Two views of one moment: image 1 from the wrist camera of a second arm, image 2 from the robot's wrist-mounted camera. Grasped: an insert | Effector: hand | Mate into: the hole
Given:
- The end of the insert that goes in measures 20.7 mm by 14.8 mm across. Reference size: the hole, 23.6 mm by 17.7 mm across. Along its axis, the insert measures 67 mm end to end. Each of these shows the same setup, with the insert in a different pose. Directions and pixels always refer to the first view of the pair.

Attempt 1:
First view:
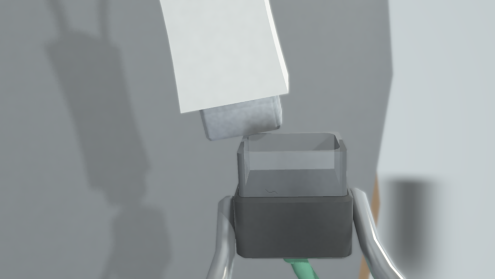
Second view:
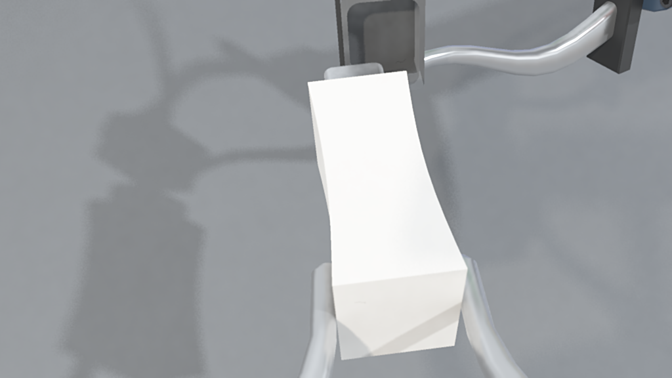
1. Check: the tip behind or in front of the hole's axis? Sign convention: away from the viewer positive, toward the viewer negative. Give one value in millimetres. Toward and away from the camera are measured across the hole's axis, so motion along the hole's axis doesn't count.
9.0
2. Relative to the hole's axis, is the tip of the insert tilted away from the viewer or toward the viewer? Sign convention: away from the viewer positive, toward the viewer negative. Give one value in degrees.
4
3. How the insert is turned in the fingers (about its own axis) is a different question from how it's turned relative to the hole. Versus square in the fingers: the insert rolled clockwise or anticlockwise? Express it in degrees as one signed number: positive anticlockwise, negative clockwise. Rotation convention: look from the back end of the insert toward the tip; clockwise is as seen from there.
-1
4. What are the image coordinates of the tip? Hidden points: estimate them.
(246, 127)
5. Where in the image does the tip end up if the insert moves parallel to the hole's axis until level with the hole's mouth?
(246, 134)
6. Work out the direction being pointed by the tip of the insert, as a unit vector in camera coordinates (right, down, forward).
[0.21, 0.93, 0.30]

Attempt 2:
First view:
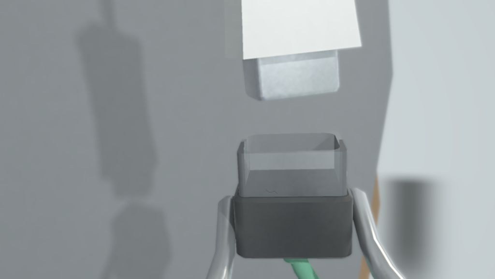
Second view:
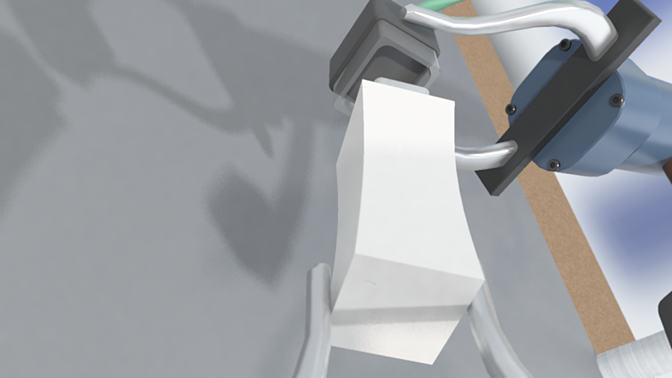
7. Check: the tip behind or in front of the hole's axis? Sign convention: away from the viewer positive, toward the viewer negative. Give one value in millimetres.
-0.9
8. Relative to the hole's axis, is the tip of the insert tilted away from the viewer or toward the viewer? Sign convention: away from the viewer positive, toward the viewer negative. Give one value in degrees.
-1
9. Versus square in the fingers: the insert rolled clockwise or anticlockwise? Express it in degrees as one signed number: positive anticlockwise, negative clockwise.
-18
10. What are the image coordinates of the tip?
(291, 93)
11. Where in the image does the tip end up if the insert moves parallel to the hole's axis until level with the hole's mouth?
(292, 142)
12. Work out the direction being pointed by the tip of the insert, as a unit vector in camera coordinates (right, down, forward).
[0.10, 0.97, 0.22]

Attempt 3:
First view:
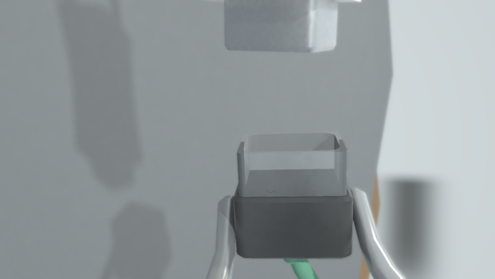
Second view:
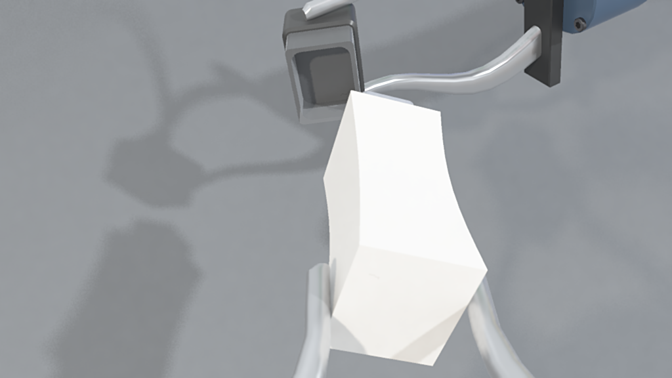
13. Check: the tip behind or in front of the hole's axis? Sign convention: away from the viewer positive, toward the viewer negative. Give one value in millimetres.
-14.1
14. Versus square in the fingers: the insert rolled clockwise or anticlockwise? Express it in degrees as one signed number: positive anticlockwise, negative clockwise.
-20
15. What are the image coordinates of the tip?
(280, 49)
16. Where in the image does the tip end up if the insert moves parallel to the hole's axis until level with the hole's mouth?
(283, 157)
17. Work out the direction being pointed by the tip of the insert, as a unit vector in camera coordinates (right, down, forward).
[0.00, 0.97, 0.25]

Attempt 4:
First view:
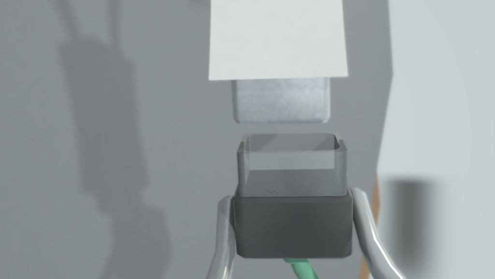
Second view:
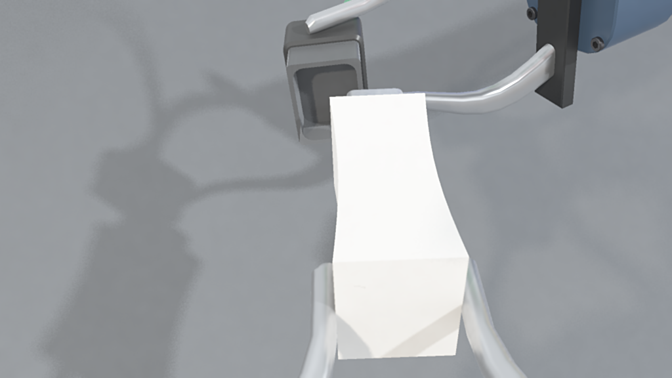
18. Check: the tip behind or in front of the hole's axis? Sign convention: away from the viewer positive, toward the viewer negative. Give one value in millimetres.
-12.4
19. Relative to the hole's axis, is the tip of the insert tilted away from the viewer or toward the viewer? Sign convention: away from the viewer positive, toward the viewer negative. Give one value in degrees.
0
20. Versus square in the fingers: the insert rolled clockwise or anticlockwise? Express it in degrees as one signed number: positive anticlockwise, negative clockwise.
-2
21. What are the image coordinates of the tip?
(283, 116)
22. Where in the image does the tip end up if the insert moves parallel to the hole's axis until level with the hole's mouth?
(284, 155)
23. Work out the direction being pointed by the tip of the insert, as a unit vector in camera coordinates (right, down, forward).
[0.05, 0.97, 0.25]

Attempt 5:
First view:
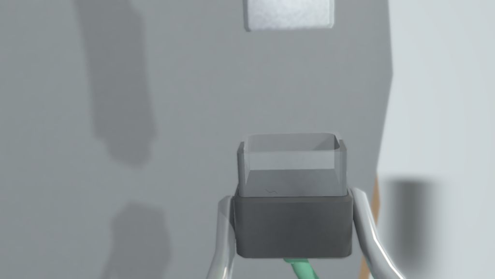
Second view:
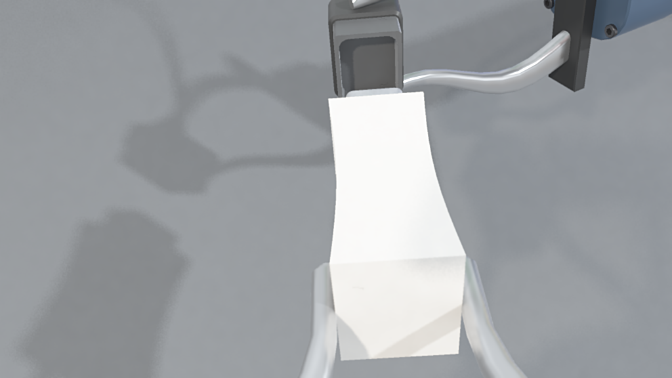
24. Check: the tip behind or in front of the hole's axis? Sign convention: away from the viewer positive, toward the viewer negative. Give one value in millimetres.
0.0
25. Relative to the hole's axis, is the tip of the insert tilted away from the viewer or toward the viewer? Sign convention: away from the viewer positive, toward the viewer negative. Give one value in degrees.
0
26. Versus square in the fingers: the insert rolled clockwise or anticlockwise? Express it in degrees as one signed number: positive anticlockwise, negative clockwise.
0
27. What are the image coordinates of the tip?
(288, 29)
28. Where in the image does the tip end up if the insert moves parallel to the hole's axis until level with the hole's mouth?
(291, 141)
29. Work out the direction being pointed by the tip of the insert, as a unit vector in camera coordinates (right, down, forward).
[0.05, 0.97, 0.25]
